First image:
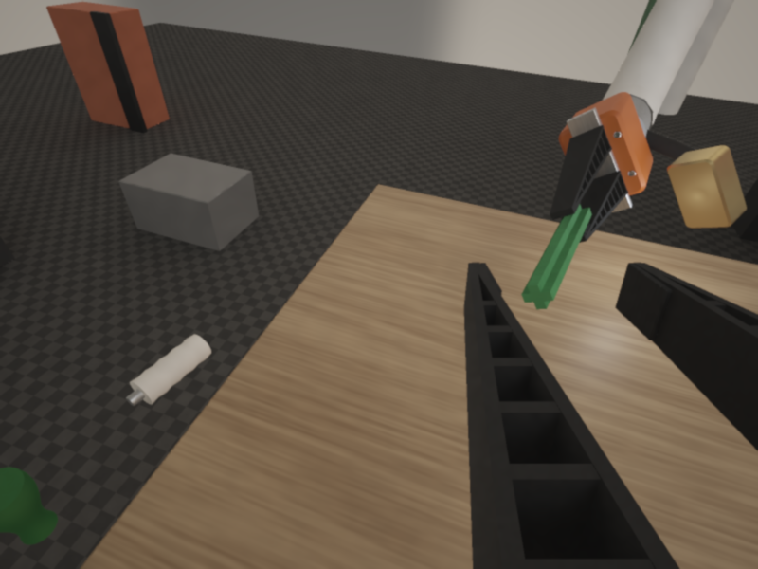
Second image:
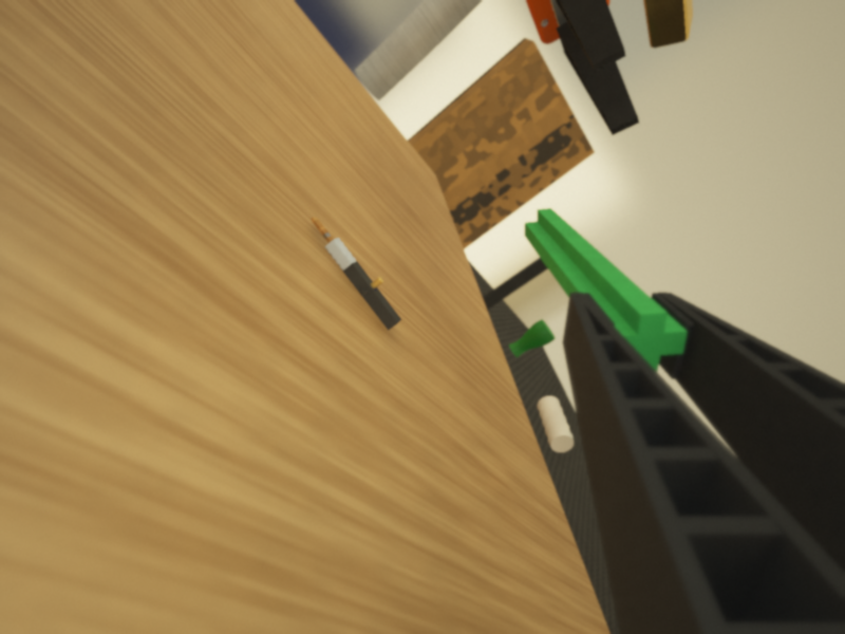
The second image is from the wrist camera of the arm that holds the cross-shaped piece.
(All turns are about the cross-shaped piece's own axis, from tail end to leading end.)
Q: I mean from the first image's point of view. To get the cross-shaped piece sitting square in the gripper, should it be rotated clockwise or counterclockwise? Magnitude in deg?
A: 5 degrees counterclockwise
